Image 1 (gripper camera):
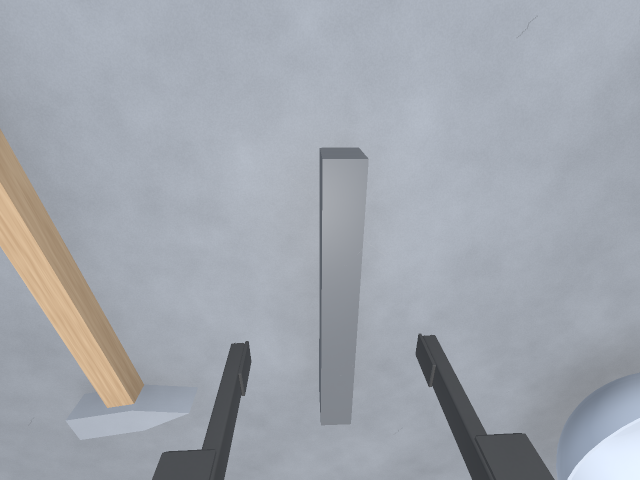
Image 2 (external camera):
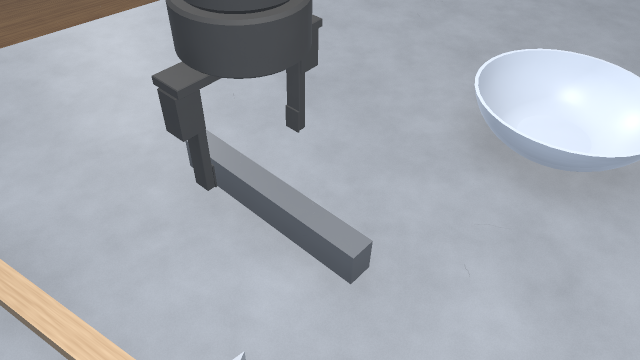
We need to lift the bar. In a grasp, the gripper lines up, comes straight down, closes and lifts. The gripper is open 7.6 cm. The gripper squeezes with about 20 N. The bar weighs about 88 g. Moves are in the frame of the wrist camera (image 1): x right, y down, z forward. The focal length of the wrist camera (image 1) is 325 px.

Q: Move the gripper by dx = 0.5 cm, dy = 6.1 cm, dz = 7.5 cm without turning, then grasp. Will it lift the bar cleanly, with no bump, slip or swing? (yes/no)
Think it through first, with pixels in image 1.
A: Open fingertips: (280, 402) and (390, 397)
Their height above the table: 1.5 cm
Way in: clear.
The fingers overlap it by 1.3 cm from their tips.
Width at the pads: 1.9 cm
Once gripped, the pads press on it head-on.
Weight: about 88 g
Center of mass: (337, 304), 7.9 cm horizontally from the middle of where it's gripped
The pads can hold that.
Answer: yes

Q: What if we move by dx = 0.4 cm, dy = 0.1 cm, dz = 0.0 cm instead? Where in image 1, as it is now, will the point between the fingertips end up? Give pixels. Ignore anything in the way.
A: (343, 348)

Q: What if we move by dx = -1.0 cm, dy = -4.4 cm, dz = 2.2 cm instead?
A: (312, 248)

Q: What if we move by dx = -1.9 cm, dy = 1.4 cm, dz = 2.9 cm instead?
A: (297, 354)

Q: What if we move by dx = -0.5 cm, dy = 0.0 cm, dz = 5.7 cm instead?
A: (321, 317)
